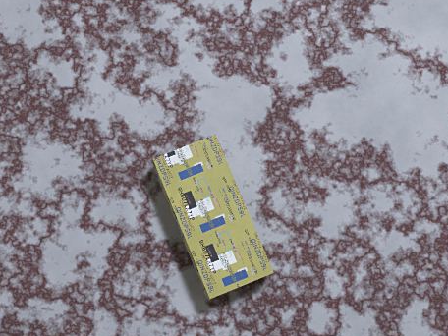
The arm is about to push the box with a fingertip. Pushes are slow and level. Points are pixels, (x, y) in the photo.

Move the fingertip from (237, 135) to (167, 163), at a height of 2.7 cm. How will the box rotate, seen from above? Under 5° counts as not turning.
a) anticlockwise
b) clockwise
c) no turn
a
